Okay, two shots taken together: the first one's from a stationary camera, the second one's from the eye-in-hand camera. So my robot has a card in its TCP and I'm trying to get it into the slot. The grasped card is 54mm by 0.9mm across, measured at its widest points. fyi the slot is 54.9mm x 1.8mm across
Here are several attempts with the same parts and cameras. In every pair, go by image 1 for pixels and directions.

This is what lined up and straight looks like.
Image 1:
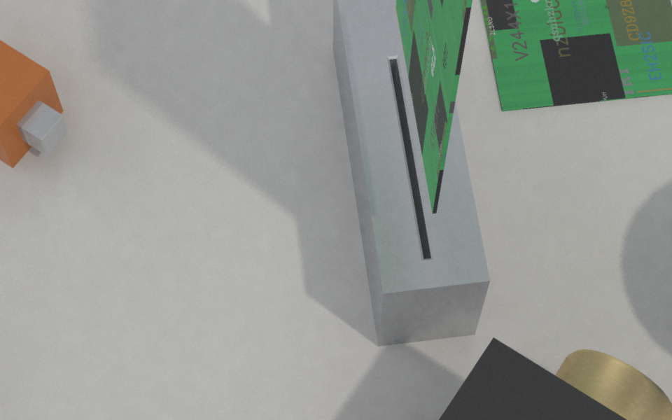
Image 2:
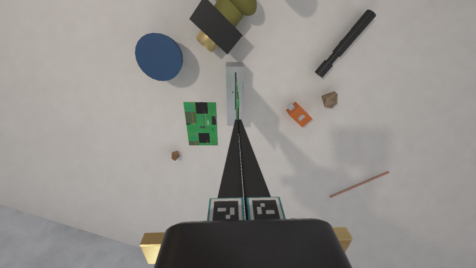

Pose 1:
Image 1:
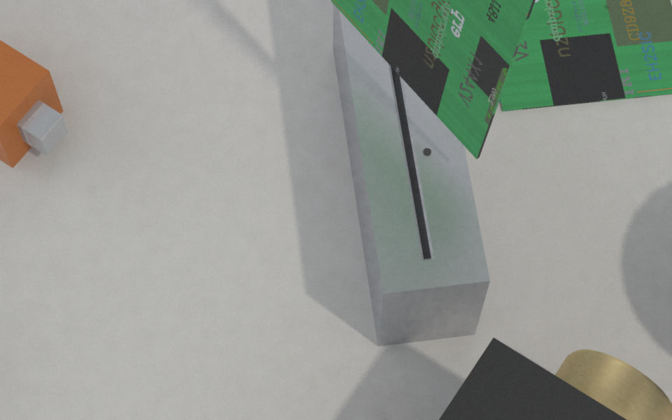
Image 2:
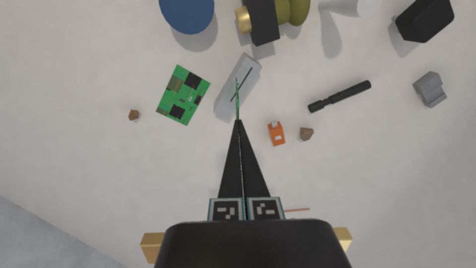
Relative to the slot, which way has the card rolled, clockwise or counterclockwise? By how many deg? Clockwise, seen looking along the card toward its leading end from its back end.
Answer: Counterclockwise, 31.4°
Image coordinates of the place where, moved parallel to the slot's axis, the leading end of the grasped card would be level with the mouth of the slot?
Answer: (400, 104)
